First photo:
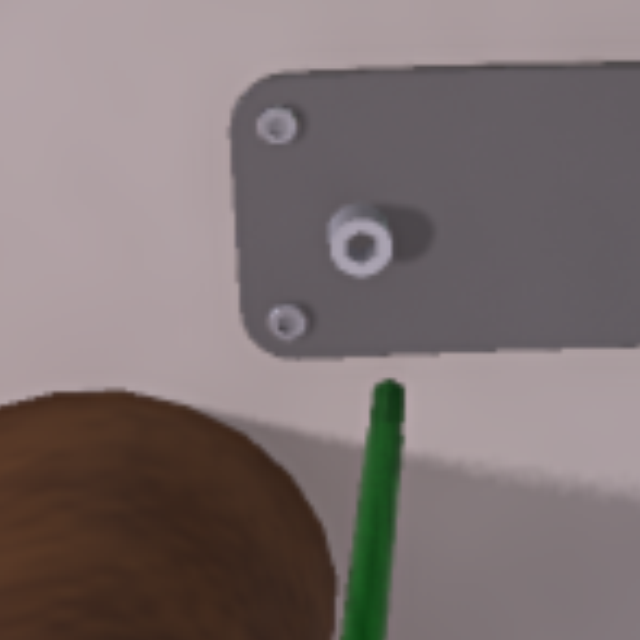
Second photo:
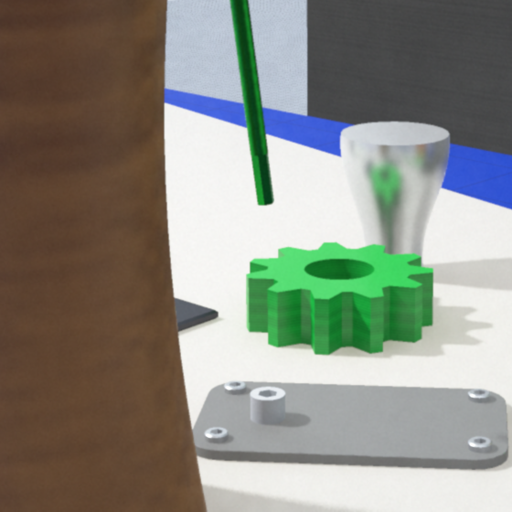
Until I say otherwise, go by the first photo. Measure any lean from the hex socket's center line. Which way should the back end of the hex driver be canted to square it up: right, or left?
It should be canted right.
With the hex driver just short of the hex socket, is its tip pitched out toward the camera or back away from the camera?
Back away from the camera
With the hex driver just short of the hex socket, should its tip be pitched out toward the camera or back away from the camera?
Out toward the camera
